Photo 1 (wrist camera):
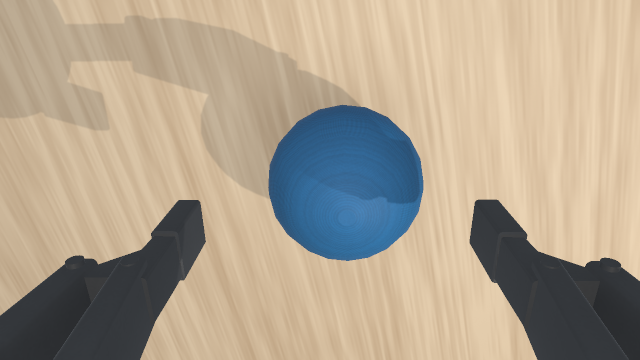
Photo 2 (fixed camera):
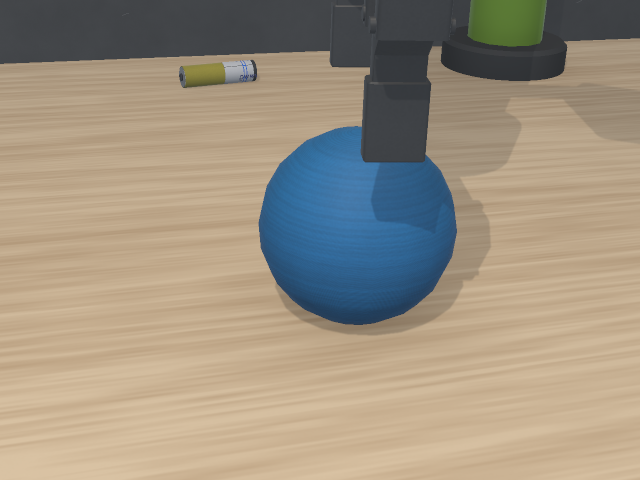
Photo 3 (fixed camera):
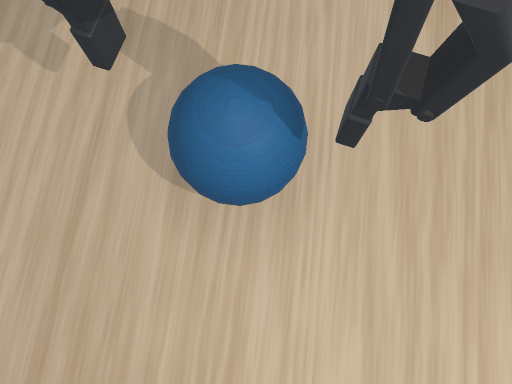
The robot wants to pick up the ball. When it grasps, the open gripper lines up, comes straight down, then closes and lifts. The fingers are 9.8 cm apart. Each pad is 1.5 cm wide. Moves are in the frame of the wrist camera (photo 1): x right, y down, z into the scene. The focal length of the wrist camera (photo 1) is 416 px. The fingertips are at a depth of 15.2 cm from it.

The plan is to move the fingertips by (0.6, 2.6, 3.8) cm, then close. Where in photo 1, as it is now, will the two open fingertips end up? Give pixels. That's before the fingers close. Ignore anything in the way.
(239, 269) and (454, 271)

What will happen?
It slips out as the fingers close.

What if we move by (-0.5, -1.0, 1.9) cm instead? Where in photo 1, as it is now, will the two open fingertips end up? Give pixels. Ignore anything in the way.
(203, 194) and (441, 193)

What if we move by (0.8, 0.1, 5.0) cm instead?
(249, 213) and (450, 213)

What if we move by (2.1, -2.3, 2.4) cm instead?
(269, 161) and (501, 160)

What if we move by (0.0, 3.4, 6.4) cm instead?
(237, 274) and (426, 275)
